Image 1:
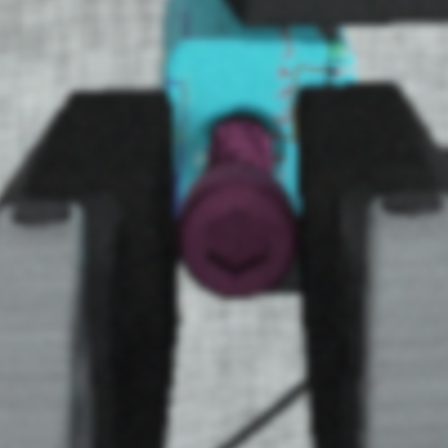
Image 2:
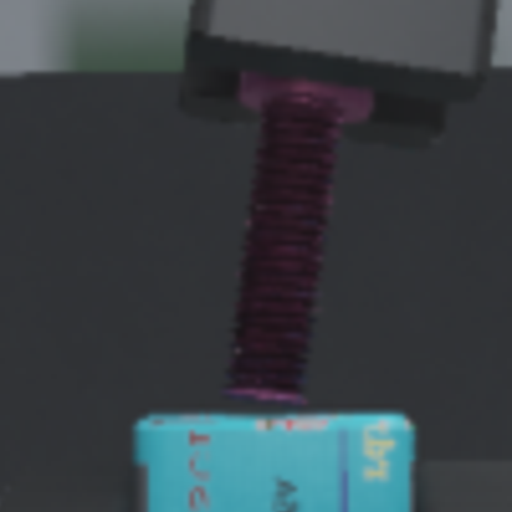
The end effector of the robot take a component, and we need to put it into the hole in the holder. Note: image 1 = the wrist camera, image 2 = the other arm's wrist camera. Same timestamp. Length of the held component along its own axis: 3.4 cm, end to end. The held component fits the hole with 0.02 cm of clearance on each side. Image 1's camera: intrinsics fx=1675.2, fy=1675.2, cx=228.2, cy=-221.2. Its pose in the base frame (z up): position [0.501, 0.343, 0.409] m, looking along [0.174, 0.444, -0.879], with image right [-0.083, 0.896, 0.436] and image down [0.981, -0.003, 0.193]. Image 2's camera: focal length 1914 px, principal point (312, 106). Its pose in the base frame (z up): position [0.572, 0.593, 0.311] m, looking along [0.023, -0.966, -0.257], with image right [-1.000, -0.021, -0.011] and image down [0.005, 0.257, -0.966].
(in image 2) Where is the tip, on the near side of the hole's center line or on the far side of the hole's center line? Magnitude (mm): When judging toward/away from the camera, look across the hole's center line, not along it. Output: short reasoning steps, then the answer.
Image 2: tip at (262, 401), hole at (261, 417)
Image 1: tip at (239, 151), hole at (239, 147)
Let g be the gap along the axis, d the offset away from image 2's camera, and s the offset to the right in image 2
s ≈ 0.1 mm
In image 2 it looks 1.5 mm out along the axis: 1.0 g + 0.02 d = 1.5
In image 1 it looks -0.1 mm across the axis (right is positive): -0.99 d + 0.17 s = -0.1
Solving: g = 1.5 mm, d = 0.1 mm
So: 0.1 mm to the far side
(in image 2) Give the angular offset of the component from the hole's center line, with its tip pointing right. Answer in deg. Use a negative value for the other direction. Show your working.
Tip at (262, 401)
20 mm back along its center line: (292, 184)
If it were straight, that would be at (263, 180)
The difference has a component of 29.4 px right
At about 10.86 px/mm, that's 29.4 / 10.86 = 2.7 mm
Its back end leans asin(2.7 / 20) = 8° that way, so its tip points left
So: -8
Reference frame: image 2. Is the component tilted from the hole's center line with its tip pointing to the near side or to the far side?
near side
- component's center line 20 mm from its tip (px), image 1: (238, 200)
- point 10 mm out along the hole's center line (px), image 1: (244, 181)
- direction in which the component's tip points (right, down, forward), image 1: [0.01, -0.04, 1.00]
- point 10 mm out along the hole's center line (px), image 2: (262, 306)
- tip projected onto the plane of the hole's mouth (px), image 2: (262, 417)
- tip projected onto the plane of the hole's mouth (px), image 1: (238, 146)
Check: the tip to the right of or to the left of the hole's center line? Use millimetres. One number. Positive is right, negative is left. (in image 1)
-0.1
